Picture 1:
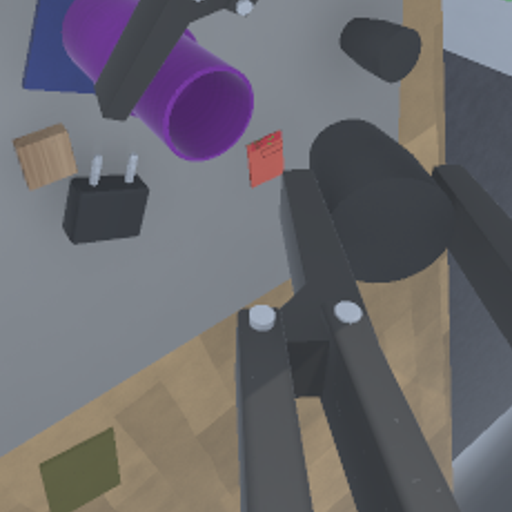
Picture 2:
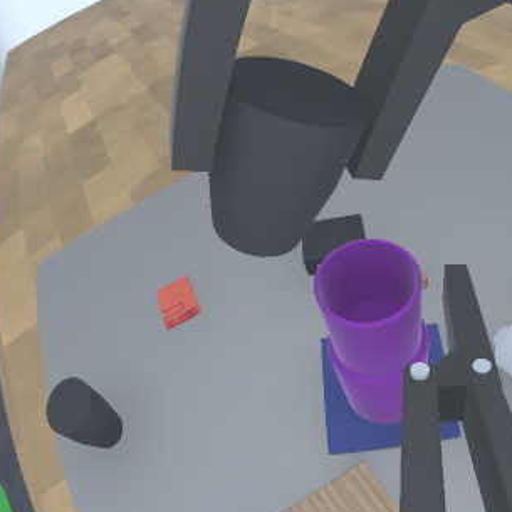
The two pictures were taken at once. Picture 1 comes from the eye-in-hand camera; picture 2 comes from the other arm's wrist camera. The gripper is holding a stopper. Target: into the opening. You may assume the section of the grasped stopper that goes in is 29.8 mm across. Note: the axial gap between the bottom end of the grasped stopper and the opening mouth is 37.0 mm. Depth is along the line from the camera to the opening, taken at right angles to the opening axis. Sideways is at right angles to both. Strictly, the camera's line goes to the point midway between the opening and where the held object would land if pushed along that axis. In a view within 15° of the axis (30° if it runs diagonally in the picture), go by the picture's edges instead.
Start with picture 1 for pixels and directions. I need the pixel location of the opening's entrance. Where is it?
(211, 115)
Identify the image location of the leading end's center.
(347, 153)
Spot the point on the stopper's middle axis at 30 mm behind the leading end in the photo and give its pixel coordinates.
(380, 216)
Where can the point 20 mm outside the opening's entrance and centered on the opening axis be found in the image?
(245, 143)
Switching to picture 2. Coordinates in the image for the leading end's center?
(257, 223)
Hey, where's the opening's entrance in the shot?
(366, 279)
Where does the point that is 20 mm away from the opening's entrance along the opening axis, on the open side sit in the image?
(359, 237)
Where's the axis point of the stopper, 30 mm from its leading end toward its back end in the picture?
(288, 114)
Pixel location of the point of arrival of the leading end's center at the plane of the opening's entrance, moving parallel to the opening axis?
(292, 305)
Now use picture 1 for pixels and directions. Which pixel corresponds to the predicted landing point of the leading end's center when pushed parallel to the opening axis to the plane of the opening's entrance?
(272, 102)
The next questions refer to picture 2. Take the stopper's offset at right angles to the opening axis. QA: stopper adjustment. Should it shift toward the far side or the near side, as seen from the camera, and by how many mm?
Far side, 1.1 mm
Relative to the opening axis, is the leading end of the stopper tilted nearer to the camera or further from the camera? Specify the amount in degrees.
nearer, 2.3°
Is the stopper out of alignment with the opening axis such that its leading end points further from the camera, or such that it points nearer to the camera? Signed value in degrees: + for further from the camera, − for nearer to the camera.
-2.3
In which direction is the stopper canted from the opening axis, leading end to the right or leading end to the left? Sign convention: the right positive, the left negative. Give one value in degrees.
-27.3
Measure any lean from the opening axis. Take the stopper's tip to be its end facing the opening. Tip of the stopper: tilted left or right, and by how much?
Left by 27.3°
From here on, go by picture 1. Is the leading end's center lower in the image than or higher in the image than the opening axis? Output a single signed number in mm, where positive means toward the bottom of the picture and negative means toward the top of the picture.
-15.6
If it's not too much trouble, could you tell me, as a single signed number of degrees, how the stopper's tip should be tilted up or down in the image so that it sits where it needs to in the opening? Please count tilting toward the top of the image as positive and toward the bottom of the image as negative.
-17.6°
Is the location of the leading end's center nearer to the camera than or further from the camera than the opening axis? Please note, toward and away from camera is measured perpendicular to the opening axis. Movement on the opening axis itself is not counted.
further
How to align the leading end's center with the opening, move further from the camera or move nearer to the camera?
nearer
